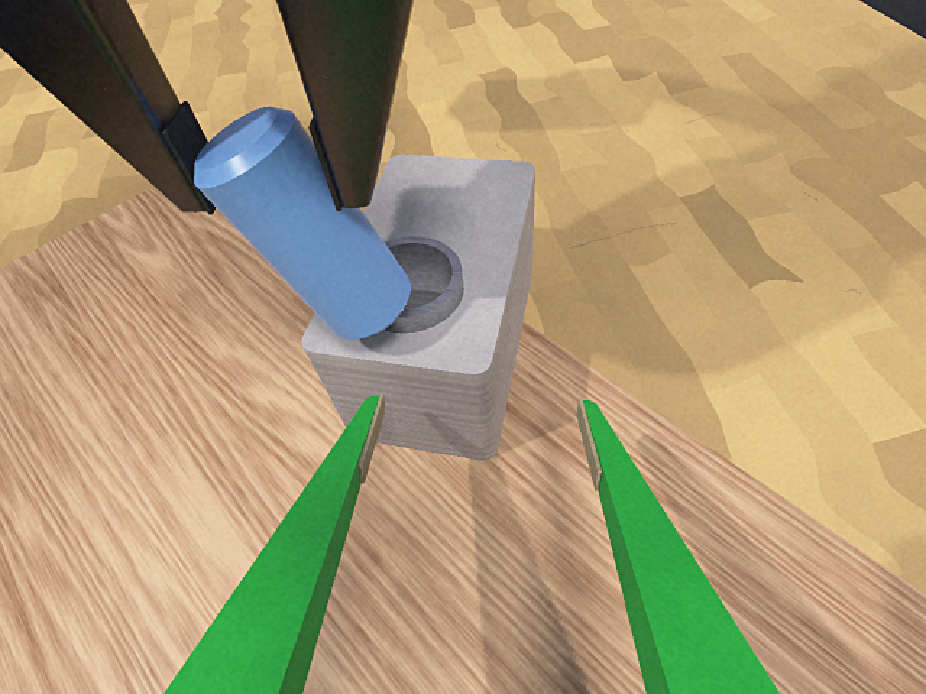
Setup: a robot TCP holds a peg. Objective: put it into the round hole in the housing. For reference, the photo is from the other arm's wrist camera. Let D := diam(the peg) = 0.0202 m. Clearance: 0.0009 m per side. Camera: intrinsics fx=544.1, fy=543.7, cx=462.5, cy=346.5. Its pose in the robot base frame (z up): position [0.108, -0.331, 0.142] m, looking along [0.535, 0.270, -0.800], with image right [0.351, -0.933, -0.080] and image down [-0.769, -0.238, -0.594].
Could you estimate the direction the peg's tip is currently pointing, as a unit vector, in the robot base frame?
[0.06, -0.33, -0.94]
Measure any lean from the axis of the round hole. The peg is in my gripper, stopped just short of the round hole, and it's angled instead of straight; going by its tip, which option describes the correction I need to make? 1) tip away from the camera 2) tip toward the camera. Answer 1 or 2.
1
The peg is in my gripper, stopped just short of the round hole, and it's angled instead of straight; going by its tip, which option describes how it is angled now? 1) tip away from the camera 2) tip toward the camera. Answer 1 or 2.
2
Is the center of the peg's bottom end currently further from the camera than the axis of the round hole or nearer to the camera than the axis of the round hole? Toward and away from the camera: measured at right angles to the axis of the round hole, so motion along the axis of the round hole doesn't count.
nearer
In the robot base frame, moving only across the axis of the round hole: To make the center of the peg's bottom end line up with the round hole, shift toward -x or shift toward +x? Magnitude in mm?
+x, 14 mm
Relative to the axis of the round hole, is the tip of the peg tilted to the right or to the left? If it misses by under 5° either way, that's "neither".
right
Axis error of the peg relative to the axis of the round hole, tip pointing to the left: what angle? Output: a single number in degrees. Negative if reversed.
-18
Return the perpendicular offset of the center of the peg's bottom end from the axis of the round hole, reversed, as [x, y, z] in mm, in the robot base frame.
[13.9, -1.0, 0.0]
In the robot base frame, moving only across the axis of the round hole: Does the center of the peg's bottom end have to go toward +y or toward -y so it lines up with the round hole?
-y
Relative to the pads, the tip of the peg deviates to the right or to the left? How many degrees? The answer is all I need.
right, 19°
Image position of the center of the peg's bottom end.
(374,308)
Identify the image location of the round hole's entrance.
(406,274)
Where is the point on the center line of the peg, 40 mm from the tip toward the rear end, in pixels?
(251,157)
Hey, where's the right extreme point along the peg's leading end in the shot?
(406,291)
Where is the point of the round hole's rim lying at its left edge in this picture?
(361,286)
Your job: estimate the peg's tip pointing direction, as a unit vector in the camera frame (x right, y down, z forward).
[0.40, 0.59, 0.70]
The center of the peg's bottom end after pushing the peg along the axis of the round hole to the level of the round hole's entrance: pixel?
(377,316)
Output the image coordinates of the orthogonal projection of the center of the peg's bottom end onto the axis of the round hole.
(404,266)
